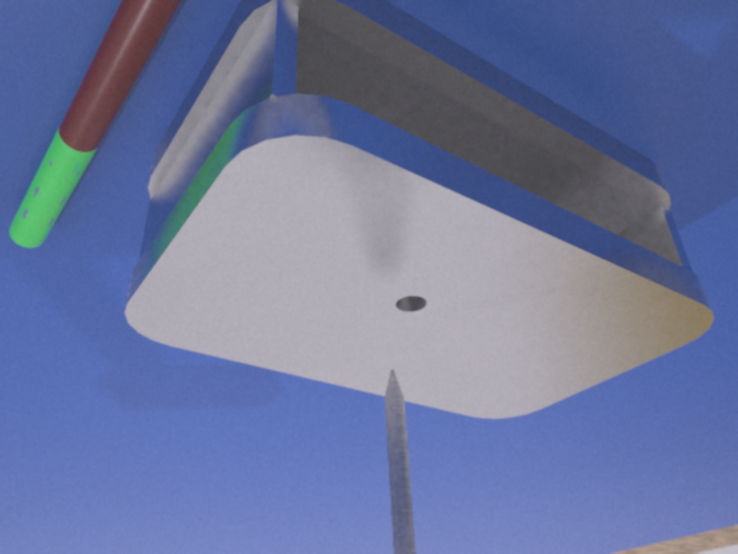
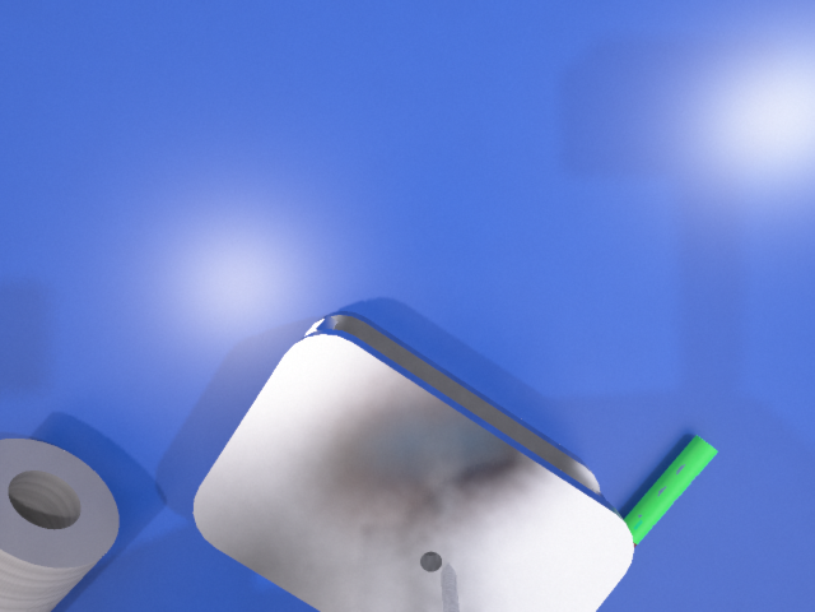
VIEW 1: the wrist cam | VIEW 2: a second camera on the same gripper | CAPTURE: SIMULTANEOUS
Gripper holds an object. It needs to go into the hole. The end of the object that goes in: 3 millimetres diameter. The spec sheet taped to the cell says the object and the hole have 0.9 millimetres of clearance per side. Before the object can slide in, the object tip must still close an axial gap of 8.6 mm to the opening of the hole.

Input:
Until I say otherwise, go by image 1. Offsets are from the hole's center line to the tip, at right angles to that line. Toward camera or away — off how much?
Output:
4.7 mm away from the camera.
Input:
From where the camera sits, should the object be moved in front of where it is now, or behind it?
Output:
in front
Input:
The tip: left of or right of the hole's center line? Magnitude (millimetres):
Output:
left, 3.7 mm
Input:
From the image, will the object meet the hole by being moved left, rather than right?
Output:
No
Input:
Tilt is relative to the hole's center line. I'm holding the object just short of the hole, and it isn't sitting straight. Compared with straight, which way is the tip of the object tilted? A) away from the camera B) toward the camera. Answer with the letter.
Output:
B
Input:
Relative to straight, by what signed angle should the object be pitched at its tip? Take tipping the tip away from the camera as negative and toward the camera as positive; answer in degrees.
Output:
-3.9°
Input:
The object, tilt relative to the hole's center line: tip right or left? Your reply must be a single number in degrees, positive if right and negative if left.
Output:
-0.1
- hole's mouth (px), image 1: (411,303)
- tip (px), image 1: (392,369)
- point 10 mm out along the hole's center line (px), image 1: (416,363)
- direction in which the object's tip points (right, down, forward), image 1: [-0.05, -0.87, 0.49]
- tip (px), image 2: (447,563)
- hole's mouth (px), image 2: (431,561)
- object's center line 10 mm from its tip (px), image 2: (449,589)
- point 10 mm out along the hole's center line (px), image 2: (431,589)
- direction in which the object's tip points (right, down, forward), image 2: [0.02, -0.09, 1.00]
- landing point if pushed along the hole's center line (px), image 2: (446,540)
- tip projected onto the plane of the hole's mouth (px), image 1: (389,320)
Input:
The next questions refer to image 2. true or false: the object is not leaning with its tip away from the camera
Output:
false
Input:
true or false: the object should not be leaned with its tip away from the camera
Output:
true
